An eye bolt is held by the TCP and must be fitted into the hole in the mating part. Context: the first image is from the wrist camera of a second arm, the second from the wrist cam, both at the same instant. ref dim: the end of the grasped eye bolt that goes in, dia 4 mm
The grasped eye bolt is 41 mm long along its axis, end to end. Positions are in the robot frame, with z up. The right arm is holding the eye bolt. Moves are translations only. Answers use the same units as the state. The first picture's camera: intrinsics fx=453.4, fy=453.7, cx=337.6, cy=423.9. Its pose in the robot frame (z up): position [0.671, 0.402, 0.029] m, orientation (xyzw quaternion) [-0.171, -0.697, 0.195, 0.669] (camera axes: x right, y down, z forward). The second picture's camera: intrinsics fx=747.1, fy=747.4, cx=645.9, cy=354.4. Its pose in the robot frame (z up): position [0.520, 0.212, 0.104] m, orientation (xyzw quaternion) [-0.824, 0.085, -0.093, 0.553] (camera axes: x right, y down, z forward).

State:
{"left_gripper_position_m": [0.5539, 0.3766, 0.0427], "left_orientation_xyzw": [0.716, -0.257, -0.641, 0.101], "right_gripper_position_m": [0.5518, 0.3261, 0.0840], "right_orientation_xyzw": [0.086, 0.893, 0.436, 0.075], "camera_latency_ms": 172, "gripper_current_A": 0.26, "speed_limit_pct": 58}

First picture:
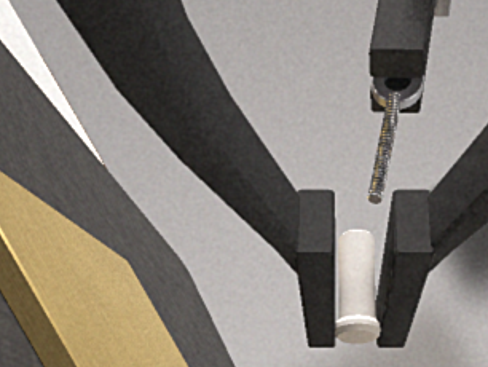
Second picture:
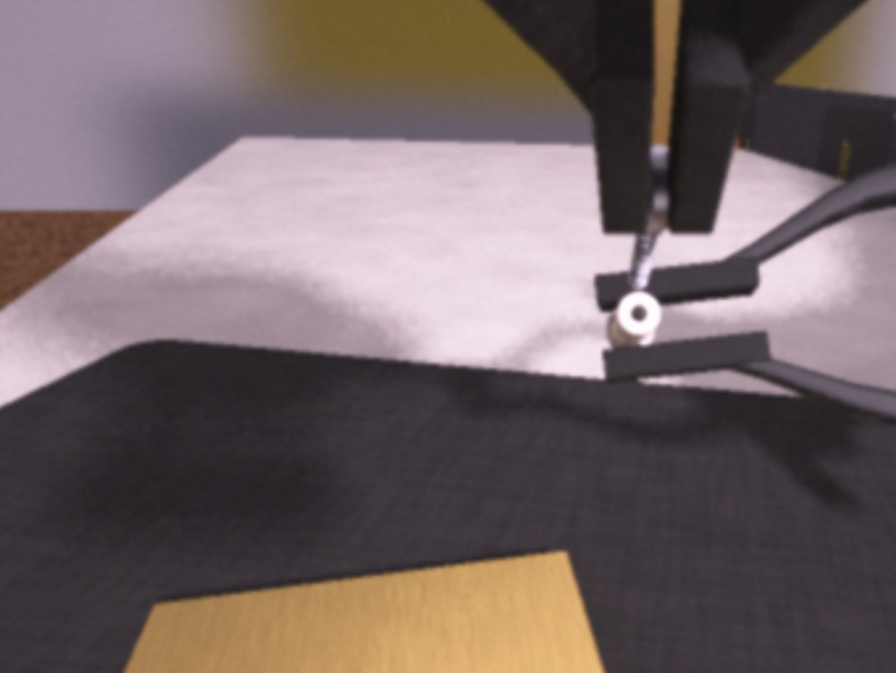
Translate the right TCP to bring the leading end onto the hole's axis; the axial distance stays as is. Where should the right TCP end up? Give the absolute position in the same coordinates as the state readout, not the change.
[0.5531, 0.3236, 0.0800]
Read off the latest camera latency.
172 ms
